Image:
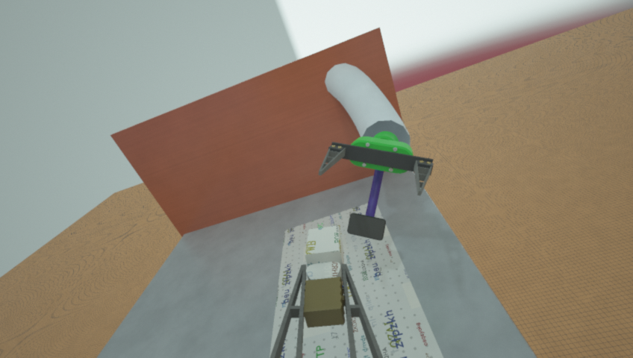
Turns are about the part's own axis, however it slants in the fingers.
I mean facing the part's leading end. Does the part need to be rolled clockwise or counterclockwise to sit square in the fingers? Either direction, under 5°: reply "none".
Counterclockwise
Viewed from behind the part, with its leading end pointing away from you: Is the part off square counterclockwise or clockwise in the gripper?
Counterclockwise
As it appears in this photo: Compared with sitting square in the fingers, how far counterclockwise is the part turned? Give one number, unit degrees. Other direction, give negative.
9
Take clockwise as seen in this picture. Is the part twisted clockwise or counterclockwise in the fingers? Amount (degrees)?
9° counterclockwise
